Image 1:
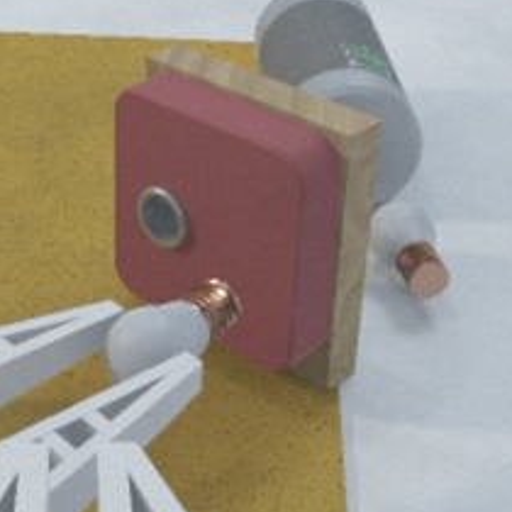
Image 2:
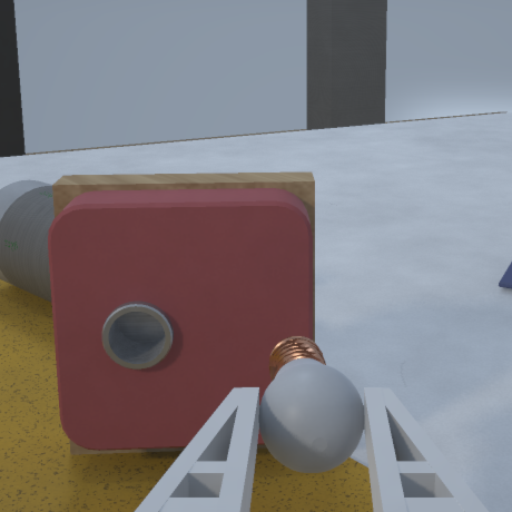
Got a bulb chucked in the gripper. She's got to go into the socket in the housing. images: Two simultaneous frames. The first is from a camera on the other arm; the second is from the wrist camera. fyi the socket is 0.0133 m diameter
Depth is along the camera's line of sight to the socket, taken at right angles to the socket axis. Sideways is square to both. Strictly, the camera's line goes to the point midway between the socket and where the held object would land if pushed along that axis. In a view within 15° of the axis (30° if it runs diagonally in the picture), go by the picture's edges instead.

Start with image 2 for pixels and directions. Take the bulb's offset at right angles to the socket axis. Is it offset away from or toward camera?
Toward

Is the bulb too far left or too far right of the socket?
right

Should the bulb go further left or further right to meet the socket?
left

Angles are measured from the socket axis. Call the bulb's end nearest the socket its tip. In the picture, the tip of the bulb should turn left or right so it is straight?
right

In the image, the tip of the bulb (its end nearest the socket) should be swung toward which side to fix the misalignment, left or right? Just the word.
right

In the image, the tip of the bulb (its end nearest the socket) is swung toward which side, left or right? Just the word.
left
